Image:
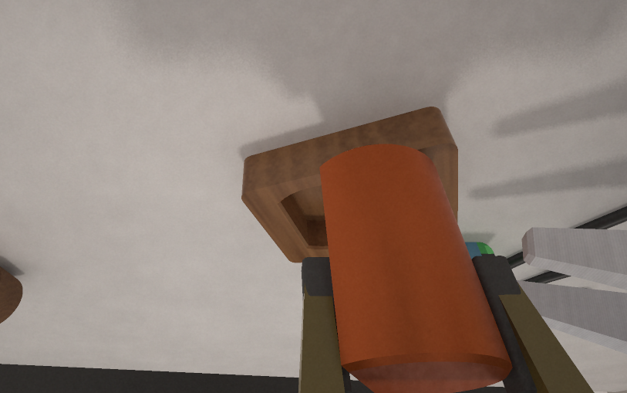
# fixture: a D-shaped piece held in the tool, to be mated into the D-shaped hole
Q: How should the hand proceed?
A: Turn the D-shaped piece 2° clockwise, as seen from its tail end. Shift the D-shaped piece 16 mm left and 25 mm to the far side. Then slide it straight in.
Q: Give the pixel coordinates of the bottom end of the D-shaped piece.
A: [369, 186]
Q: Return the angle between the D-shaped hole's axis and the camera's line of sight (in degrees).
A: 58
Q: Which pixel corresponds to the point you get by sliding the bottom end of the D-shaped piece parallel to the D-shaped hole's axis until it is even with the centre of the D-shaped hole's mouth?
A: [366, 174]
